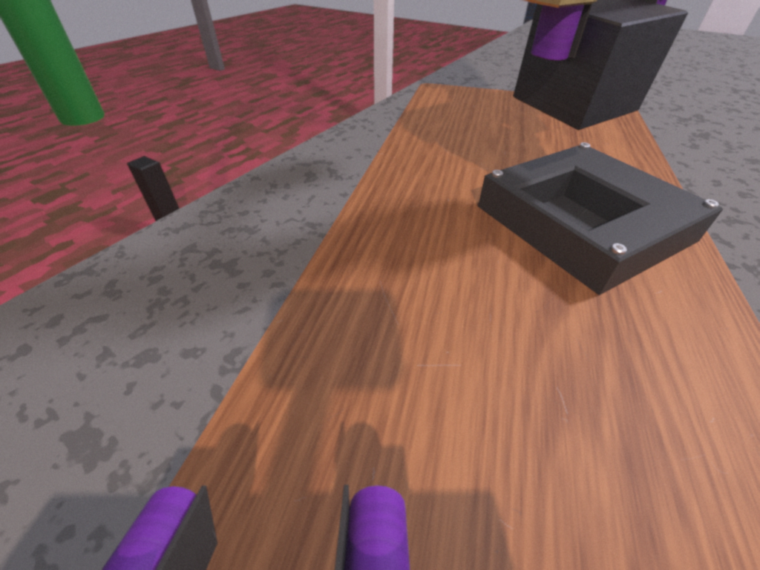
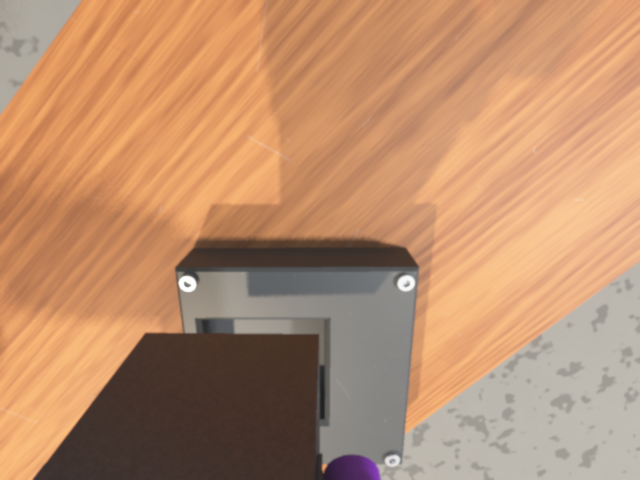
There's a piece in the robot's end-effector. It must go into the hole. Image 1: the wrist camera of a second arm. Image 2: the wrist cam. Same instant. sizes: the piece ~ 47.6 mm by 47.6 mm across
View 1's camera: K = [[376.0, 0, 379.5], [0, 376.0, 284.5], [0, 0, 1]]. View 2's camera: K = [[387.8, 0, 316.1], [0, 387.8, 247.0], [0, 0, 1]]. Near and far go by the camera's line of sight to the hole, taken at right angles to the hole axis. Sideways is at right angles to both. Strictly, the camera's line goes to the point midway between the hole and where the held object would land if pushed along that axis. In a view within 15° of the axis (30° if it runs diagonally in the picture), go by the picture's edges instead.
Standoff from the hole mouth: 45 mm
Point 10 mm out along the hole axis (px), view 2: (262, 390)
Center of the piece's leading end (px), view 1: (573, 104)
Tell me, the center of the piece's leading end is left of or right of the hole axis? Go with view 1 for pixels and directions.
Left
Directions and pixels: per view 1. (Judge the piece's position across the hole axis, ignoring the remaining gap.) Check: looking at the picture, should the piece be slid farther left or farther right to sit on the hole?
Farther right
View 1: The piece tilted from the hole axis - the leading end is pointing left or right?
Left
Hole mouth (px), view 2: (265, 375)
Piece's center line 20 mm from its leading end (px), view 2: (222, 458)
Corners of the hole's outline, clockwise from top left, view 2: (200, 322), (325, 321), (325, 423), (211, 423)
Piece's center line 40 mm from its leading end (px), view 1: (605, 20)
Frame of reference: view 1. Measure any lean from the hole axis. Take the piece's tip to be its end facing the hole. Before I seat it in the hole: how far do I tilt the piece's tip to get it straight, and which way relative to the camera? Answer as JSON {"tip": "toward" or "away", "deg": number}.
{"tip": "toward", "deg": 3}
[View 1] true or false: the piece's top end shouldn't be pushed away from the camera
false
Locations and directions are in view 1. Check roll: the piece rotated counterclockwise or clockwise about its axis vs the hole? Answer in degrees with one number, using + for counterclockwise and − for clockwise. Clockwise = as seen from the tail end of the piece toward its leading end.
0
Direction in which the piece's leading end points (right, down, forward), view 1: [-0.01, 0.67, 0.74]
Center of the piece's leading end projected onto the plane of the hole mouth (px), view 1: (548, 177)
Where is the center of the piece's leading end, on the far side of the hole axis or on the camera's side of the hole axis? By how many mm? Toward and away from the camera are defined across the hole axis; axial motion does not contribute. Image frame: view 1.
Far side, 12 mm
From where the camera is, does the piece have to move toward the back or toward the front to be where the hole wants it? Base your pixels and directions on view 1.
front
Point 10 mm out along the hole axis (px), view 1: (587, 179)
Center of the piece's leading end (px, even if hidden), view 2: (239, 399)
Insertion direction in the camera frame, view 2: [0.00, -0.32, 0.95]
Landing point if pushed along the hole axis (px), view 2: (260, 323)
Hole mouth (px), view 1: (580, 194)
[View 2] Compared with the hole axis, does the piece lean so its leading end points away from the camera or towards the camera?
Towards
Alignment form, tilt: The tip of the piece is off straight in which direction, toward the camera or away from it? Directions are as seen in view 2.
The tip is off straight by 3° toward the camera.
